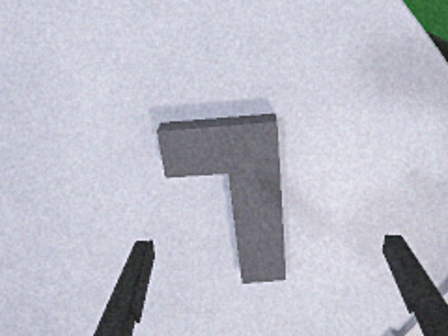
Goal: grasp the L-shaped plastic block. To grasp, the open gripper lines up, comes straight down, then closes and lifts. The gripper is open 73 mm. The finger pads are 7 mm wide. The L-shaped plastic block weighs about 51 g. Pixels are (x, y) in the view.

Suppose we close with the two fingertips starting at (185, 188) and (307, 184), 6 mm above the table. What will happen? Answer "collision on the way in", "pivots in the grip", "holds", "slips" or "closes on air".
holds
